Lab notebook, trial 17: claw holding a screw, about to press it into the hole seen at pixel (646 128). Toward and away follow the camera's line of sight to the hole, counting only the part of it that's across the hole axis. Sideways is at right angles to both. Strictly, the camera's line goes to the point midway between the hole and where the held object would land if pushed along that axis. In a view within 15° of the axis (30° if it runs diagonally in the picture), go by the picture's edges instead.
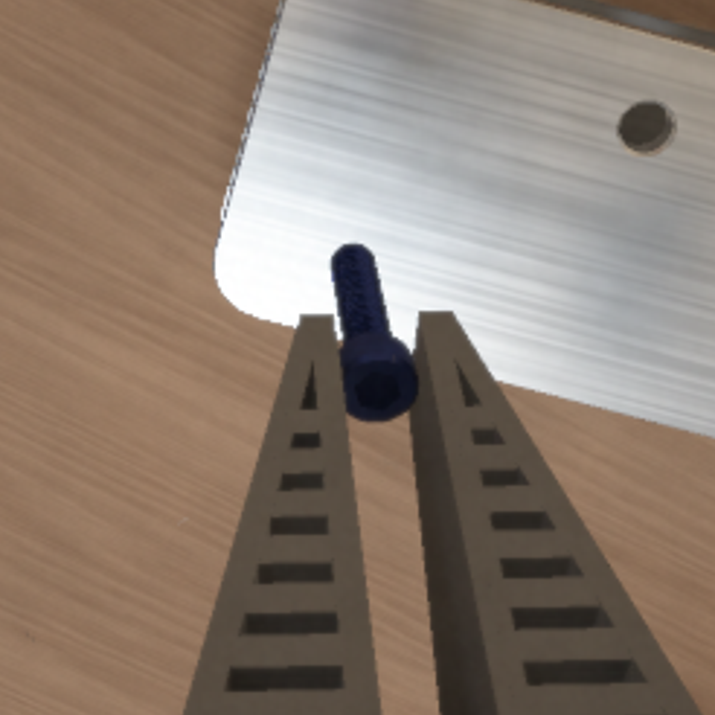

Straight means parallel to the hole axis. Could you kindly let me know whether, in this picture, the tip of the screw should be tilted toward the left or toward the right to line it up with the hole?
The tip should be tilted toward the right.

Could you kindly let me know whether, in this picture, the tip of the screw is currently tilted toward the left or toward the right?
The tip is tilted toward the left.

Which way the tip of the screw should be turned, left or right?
It should be turned to the right.

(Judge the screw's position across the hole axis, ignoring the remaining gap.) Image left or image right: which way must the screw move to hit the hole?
Image right

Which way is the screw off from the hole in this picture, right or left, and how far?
Left, 43 mm

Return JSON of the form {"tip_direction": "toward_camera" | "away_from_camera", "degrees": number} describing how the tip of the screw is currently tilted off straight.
{"tip_direction": "toward_camera", "degrees": 7}

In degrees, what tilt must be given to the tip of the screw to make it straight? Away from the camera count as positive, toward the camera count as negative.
+7°

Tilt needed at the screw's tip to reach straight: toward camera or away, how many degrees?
Away, 7°
